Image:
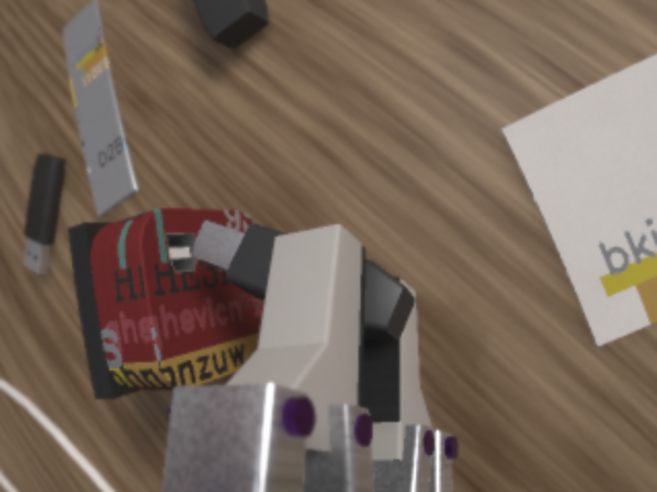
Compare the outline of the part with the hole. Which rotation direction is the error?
Clockwise
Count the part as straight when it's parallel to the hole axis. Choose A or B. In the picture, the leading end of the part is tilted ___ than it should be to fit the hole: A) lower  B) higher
B
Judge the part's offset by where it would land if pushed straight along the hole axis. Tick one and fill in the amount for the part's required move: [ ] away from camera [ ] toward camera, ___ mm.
Away from camera, 3.2 mm
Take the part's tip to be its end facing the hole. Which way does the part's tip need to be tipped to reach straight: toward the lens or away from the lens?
Toward the lens, by 5.6°.
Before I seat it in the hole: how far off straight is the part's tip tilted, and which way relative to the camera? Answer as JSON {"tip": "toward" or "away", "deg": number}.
{"tip": "away", "deg": 5.6}
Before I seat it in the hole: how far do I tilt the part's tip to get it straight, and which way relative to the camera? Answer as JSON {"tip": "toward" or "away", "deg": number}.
{"tip": "toward", "deg": 5.6}
